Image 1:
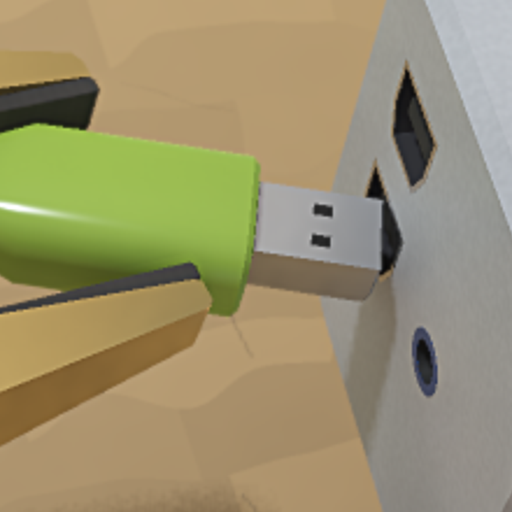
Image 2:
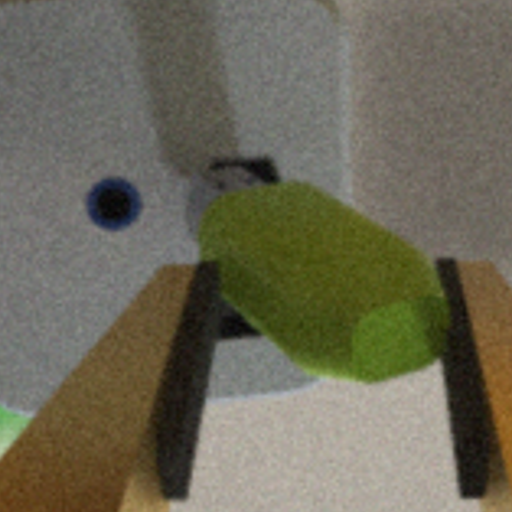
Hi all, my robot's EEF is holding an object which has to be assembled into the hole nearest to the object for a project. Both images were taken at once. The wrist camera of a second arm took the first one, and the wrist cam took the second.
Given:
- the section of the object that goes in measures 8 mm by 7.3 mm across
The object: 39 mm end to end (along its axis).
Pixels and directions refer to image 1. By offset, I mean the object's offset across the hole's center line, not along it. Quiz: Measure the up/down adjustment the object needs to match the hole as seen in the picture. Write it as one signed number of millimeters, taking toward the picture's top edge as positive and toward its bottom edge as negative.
+2.8 mm
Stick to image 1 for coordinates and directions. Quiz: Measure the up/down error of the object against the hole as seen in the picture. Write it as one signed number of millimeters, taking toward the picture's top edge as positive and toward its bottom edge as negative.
-2.8 mm
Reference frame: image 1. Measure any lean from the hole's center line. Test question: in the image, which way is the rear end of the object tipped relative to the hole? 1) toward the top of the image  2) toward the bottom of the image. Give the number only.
1
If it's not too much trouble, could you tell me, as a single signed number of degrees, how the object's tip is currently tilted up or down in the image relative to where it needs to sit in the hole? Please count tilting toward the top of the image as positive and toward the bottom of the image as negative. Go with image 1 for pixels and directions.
-16°
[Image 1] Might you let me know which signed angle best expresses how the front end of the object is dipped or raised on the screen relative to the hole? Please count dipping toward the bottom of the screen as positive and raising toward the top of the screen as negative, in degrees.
+16°
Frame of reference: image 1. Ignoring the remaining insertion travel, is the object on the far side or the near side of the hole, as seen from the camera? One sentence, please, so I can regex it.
It is on the near side.
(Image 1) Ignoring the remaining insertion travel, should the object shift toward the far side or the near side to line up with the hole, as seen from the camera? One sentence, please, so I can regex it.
It should shift toward the far side.
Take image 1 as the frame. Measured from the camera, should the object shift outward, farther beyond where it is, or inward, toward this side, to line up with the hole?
Outward
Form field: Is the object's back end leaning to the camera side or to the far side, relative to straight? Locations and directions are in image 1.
The back end leans 8° to the far side.
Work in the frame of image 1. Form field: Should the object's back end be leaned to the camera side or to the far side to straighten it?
The back end should be leaned 8° to the camera side.
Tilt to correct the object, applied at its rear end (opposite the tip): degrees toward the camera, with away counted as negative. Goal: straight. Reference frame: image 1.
8°
